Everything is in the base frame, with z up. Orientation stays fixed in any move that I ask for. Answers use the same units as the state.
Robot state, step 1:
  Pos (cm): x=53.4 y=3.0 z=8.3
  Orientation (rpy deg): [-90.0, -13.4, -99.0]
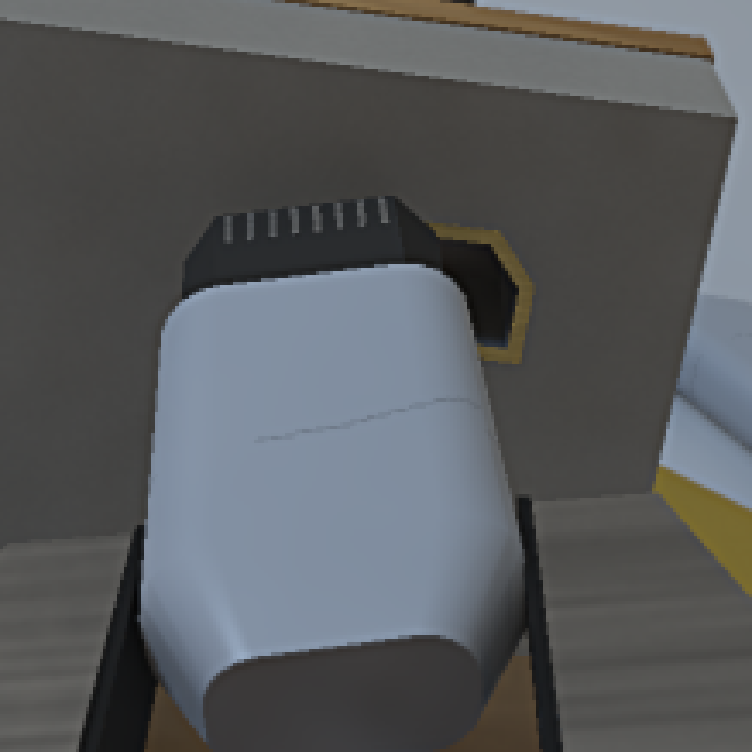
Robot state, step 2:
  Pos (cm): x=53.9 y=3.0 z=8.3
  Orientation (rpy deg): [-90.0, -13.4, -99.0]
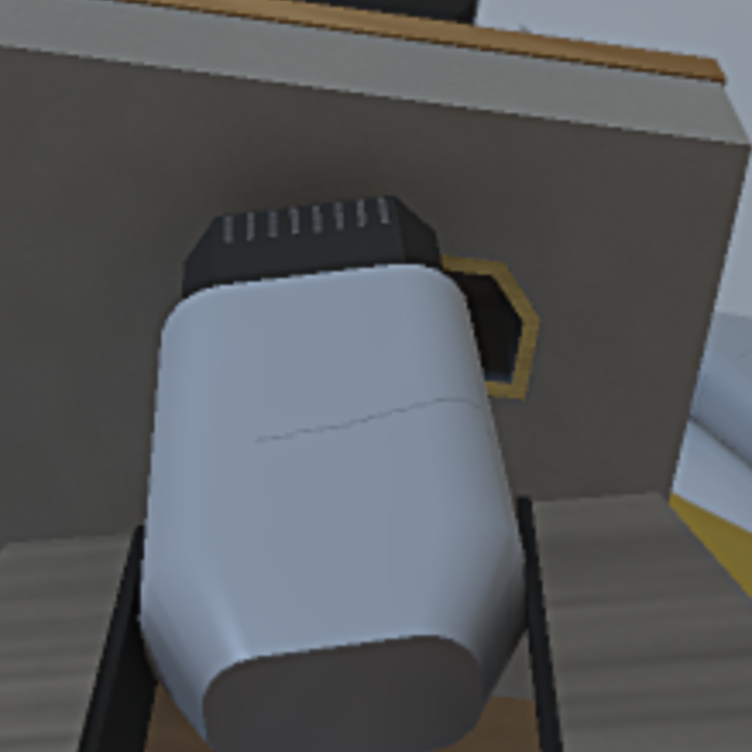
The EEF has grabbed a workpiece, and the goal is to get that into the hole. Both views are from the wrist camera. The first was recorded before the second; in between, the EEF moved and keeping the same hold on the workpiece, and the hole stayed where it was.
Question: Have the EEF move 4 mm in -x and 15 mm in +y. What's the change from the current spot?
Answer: x=-0.4 y=1.5 z=0.0
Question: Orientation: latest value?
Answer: [-90.0, -13.4, -99.0]
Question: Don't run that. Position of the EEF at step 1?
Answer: x=53.4 y=3.0 z=8.3
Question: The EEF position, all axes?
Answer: x=53.9 y=3.0 z=8.3
